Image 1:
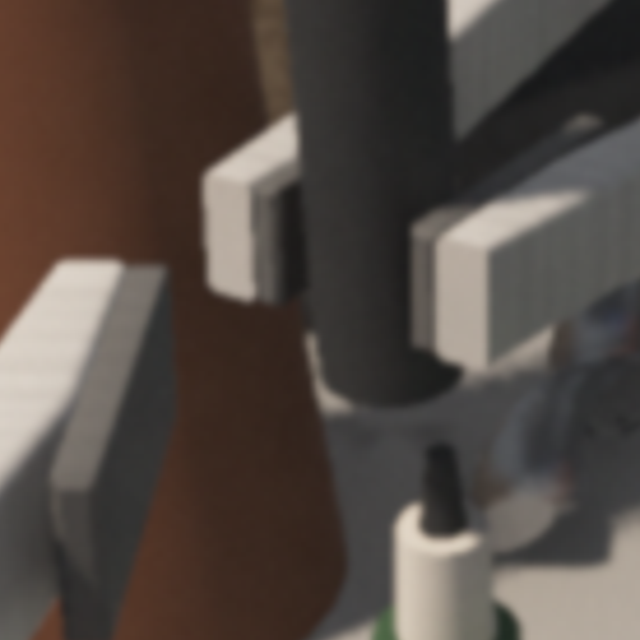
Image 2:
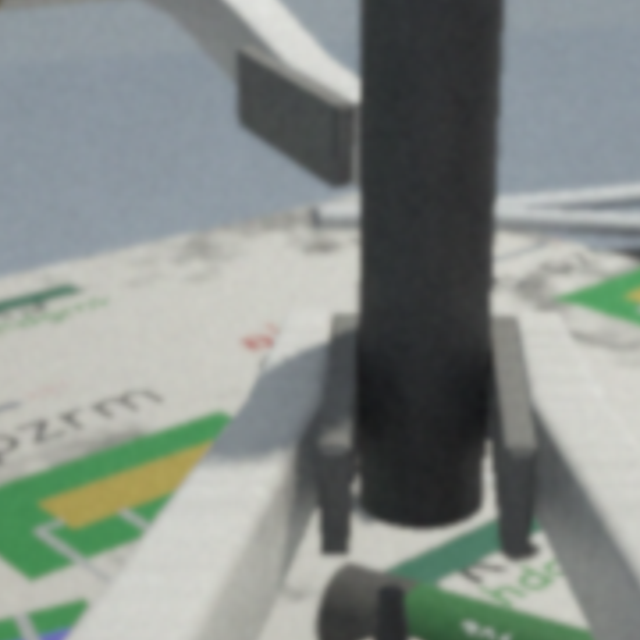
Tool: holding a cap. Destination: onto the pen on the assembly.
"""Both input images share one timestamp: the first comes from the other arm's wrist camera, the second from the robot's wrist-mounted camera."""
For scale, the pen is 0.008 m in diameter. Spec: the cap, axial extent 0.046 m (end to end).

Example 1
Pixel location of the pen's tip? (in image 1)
(440, 452)
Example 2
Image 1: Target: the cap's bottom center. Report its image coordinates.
(393, 370)
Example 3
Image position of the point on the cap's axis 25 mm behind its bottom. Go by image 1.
(371, 66)
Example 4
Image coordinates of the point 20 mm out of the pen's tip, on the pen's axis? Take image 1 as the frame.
(432, 225)
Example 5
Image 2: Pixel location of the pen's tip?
(391, 591)
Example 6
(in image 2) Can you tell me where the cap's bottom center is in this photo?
(420, 502)
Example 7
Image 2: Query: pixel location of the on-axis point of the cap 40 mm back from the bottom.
(431, 45)
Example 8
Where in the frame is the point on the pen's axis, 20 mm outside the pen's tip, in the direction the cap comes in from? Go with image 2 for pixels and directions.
(389, 384)
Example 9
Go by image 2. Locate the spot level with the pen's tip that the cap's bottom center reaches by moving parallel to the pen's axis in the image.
(420, 579)
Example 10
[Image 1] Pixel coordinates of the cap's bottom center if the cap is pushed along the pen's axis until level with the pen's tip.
(397, 455)
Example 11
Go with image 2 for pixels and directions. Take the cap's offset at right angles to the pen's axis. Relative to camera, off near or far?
Far
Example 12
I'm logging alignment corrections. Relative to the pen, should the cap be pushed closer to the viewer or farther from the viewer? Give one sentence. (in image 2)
It should be pushed closer to the viewer.
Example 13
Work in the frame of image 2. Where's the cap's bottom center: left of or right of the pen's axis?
right
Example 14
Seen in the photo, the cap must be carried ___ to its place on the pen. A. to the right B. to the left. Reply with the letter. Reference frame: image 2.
B
